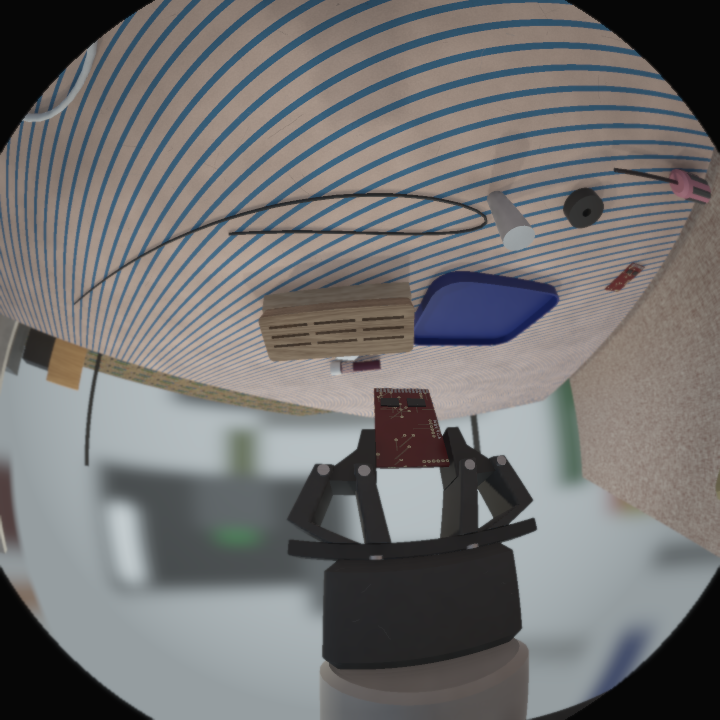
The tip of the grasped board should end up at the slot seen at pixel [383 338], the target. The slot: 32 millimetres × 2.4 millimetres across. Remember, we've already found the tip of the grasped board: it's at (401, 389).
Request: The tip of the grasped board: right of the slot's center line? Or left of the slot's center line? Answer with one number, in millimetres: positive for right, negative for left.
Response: 5
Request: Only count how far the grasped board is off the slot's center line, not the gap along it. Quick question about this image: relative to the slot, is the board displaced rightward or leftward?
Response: It's displaced rightward.
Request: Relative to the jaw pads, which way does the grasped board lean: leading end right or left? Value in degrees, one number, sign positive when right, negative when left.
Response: 2
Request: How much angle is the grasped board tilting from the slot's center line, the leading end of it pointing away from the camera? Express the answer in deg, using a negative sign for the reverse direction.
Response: 4
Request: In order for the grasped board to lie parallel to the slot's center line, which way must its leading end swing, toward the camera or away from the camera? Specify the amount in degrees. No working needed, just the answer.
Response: Toward, 4°
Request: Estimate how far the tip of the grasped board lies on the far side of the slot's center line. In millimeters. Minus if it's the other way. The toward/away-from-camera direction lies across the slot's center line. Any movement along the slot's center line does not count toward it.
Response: -4
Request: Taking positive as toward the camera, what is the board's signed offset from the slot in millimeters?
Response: +4 mm
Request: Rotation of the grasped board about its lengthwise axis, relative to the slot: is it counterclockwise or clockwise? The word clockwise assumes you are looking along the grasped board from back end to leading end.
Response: Clockwise
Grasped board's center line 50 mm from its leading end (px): (412, 461)
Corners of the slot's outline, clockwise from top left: (363, 338), (404, 335), (404, 338), (363, 340)
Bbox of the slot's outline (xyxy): [363, 335, 404, 340]
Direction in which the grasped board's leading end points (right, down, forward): [0.03, -0.51, 0.86]
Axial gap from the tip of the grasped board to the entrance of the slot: 67 mm
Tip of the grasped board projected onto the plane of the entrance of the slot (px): (389, 332)
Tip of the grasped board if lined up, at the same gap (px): (393, 396)
